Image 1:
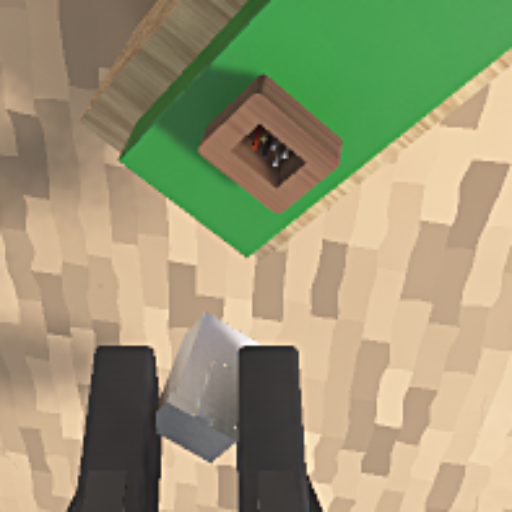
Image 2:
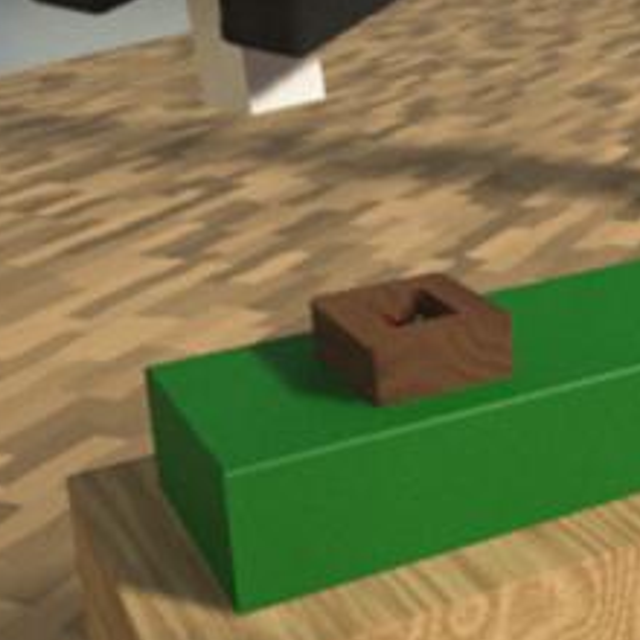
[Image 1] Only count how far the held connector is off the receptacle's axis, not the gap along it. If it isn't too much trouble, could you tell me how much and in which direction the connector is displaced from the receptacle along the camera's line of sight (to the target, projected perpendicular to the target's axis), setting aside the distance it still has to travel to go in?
19.1 mm away from the camera
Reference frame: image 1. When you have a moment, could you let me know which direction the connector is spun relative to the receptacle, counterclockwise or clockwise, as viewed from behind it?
Counterclockwise
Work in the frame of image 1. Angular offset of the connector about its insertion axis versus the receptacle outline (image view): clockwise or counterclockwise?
counterclockwise
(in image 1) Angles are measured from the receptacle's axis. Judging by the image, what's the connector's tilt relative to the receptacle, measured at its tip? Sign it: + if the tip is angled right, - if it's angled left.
3.8°
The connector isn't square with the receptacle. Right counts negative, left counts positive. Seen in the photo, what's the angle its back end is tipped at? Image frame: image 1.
3.8°
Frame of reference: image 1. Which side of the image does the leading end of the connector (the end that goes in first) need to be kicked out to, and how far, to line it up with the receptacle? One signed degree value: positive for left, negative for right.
3.8°
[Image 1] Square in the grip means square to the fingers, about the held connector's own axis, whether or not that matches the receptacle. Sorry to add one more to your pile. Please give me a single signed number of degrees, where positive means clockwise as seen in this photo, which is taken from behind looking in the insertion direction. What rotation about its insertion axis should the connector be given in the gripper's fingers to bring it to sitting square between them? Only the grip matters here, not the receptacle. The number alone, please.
-30.2
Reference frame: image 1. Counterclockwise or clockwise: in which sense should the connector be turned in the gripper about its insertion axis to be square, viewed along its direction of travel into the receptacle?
Counterclockwise
